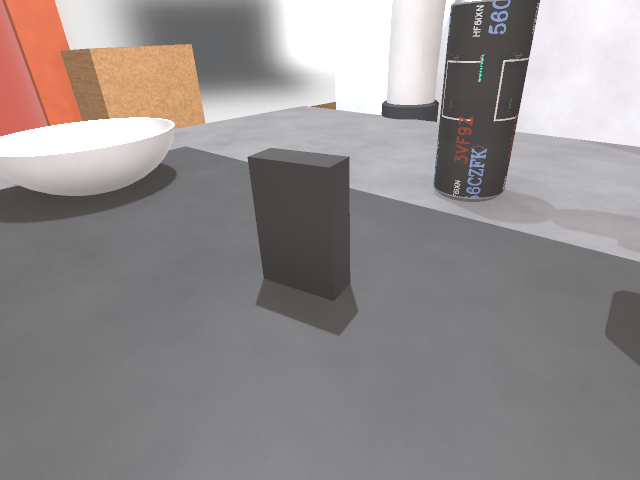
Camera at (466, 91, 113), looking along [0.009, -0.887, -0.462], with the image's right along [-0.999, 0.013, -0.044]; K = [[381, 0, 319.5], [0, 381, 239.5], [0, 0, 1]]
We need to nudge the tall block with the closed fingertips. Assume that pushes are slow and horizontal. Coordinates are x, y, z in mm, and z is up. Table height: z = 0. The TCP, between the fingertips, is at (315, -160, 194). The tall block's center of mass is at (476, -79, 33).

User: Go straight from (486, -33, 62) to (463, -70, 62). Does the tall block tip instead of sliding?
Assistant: Yes
